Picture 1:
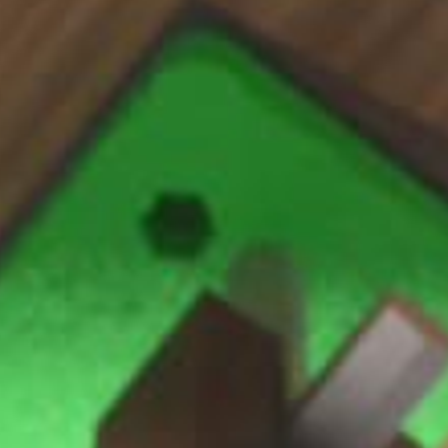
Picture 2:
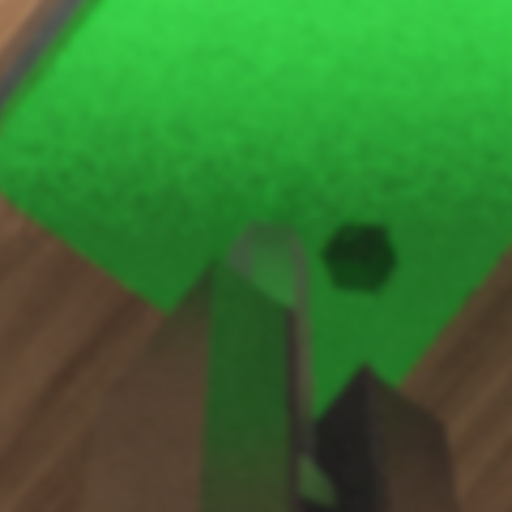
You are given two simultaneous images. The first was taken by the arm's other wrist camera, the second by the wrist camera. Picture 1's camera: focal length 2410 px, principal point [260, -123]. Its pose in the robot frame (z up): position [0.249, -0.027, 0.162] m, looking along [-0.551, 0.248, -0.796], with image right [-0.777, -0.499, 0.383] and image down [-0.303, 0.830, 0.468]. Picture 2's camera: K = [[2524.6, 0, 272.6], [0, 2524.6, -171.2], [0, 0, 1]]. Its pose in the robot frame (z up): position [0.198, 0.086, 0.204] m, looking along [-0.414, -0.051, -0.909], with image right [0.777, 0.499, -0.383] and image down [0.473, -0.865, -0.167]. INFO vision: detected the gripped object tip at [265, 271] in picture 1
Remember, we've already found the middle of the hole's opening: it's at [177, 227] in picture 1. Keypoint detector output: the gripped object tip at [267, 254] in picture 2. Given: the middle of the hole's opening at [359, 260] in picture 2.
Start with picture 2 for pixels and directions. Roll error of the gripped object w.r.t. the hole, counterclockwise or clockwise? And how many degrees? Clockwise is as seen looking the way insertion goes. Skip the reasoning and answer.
0°
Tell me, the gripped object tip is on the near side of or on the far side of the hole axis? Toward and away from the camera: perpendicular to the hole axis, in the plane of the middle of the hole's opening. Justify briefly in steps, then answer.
Picture 2: tip at [267, 254], hole at [359, 260]
Picture 1: tip at [265, 271], hole at [177, 227]
Let g be the gap along the axis, d the offset away from picture 2's camera, and s the offset to the right in picture 2
s ≈ -7.0 mm
In picture 2 it looks -1.9 mm out along the axis: 0.34 g + 0.94 d + 0.05 s = -1.9
In picture 1 it looks 1.9 mm out along the axis: 0.32 g - 0.88 d + 0.35 s = 1.9
Solving: g = 4.5 mm, d = -3.3 mm
=> near side
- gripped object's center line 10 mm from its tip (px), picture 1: [265, 314]
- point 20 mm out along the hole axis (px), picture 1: [158, 313]
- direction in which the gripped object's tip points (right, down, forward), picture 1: [0.00, -0.17, 0.98]
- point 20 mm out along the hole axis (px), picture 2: [379, 354]
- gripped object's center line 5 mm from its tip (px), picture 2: [267, 276]
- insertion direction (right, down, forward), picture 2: [-0.04, -0.17, 0.98]
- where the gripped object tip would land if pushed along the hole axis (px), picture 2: [265, 235]
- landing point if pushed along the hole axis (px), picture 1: [267, 253]
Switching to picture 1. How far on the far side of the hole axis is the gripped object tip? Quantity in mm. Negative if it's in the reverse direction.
0.9
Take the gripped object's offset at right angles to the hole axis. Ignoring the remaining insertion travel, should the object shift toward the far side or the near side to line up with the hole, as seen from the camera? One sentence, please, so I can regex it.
It should shift toward the near side.
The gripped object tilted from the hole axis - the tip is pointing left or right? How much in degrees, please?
2° left
